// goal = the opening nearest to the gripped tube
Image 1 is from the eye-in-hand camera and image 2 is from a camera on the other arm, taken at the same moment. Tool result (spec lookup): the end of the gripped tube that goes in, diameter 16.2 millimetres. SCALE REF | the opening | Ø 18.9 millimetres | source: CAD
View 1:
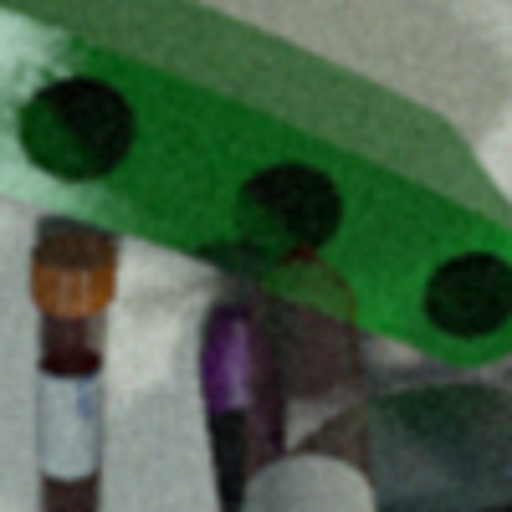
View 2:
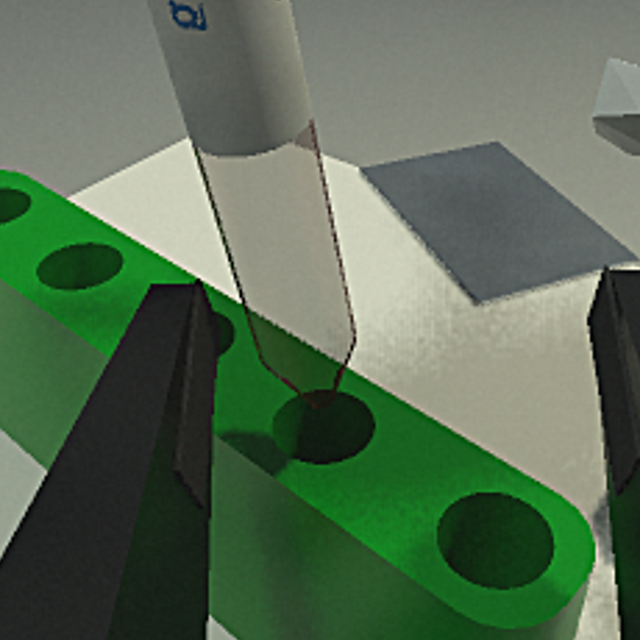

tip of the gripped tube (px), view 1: [300, 254]
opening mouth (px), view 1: [288, 212]
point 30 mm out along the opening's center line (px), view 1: [314, 295]
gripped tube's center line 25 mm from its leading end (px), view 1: [303, 348]
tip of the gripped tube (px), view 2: [322, 399]
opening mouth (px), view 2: [323, 425]
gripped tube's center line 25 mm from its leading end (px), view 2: [295, 294]
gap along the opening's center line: 9.6 mm
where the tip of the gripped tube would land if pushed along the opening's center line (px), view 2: [323, 438]
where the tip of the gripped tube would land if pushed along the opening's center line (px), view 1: [292, 229]
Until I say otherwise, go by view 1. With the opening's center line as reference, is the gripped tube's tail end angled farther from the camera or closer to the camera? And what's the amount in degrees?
6° farther
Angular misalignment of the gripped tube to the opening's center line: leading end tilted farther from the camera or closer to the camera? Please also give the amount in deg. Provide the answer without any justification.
6° closer
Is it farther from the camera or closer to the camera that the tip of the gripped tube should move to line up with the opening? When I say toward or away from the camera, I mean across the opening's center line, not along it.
closer
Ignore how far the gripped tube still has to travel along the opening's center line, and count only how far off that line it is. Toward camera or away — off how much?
3.4 mm away from the camera.
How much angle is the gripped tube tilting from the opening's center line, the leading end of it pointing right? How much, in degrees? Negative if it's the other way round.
+8
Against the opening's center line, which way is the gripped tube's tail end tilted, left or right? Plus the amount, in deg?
8° left
